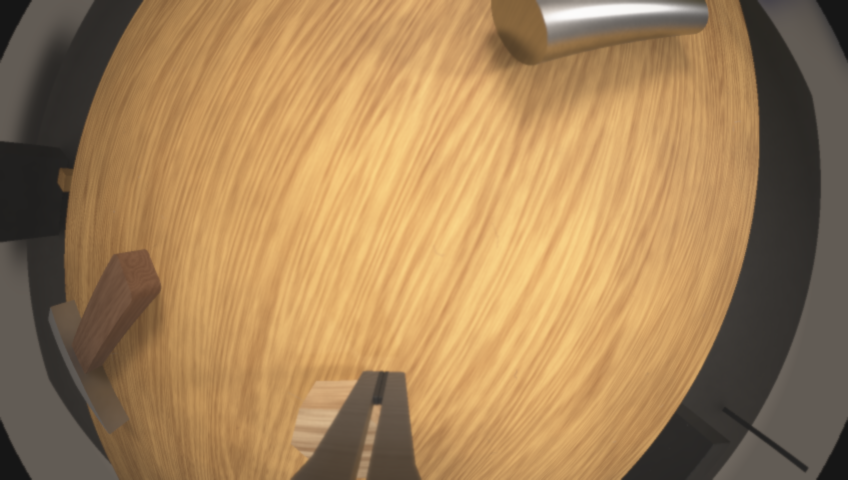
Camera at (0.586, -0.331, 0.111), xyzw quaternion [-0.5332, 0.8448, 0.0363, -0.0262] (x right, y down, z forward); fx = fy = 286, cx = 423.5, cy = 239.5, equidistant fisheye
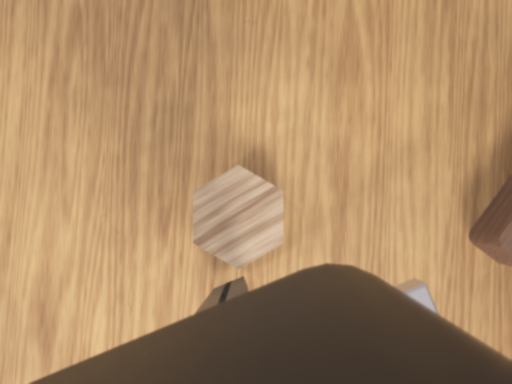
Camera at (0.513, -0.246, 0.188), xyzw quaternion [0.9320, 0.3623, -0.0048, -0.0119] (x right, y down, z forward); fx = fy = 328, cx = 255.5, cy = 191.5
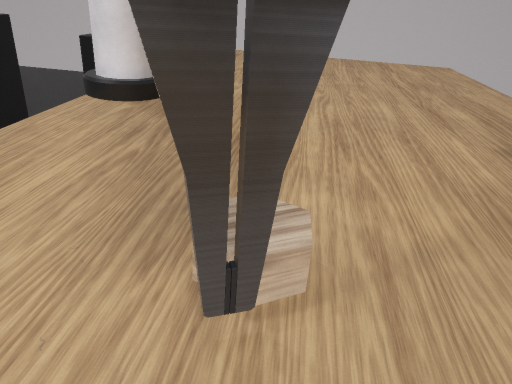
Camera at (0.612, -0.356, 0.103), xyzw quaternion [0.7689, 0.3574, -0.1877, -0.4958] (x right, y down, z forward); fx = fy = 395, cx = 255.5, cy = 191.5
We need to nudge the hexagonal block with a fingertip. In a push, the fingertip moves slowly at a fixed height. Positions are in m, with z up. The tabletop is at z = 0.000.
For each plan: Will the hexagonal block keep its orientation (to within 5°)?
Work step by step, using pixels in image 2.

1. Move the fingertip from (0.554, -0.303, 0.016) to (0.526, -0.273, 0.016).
Center of mass: (239, 215)
Path: (239, 333) to (239, 254)
The line of the push goes through the center of mass.
That leaves almost no lever to turn it.
Answer: Yes
